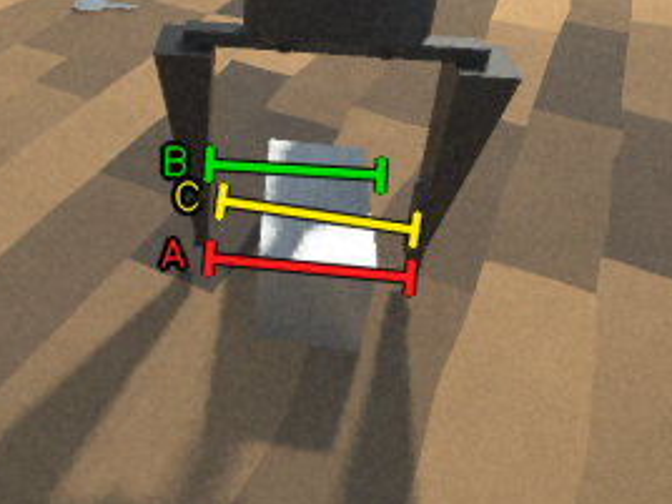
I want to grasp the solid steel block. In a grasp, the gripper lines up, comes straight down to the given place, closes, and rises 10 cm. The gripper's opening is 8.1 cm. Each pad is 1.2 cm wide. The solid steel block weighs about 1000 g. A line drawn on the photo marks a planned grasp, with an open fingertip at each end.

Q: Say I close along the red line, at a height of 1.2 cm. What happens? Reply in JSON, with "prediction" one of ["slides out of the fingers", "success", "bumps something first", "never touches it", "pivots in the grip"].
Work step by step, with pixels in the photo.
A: Open fingertips: (209, 258) and (410, 277)
Way in: clear.
The fingers overlap it by 2.8 cm from their tips.
Width at the pads: 4.1 cm
Once gripped, the pads press on it head-on.
Weight: about 1000 g
Center of mass: (311, 236), 1.0 cm horizontally from the middle of where it's gripped
The pads can hold that.
Answer: {"prediction": "success"}
